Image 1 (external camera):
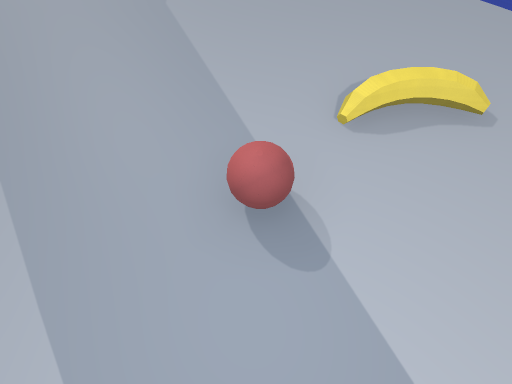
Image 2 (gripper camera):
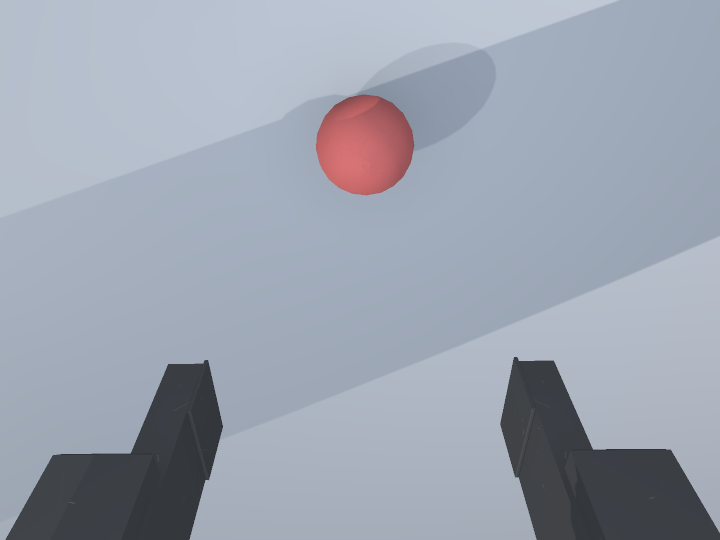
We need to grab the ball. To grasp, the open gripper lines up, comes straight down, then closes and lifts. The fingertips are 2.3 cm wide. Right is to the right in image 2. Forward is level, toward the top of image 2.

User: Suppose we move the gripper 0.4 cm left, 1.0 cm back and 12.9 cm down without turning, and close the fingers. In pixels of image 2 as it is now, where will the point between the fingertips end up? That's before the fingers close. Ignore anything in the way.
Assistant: (349, 197)

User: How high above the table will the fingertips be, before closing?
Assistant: 1.9 cm

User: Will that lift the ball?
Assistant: No.

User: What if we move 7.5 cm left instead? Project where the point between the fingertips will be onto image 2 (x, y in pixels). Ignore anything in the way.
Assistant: (52, 394)

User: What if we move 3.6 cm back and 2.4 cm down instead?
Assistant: (360, 416)

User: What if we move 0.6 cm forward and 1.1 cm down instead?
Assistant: (361, 342)
